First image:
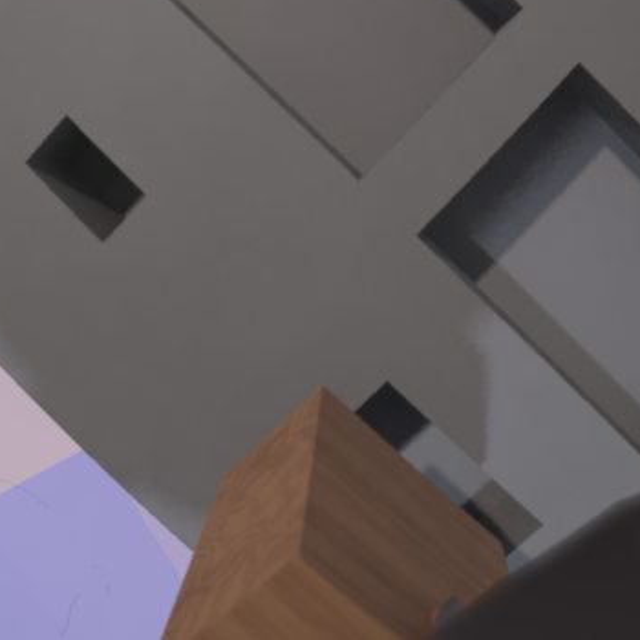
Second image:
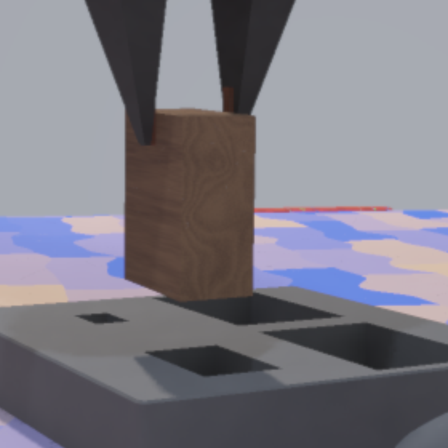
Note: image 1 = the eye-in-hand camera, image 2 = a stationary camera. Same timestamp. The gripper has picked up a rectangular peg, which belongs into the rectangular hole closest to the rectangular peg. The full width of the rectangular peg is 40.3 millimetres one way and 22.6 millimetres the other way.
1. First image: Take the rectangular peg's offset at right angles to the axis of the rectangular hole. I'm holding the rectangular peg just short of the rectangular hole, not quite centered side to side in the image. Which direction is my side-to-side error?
Leftward.
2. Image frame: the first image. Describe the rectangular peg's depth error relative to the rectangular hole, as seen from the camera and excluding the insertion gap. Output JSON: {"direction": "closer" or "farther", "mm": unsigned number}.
{"direction": "closer", "mm": 7.2}
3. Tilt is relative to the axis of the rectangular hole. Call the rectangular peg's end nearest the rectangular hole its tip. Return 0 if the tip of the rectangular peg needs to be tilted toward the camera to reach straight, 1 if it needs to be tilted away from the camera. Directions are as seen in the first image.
1
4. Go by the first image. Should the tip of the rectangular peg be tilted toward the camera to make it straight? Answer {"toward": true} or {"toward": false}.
{"toward": false}
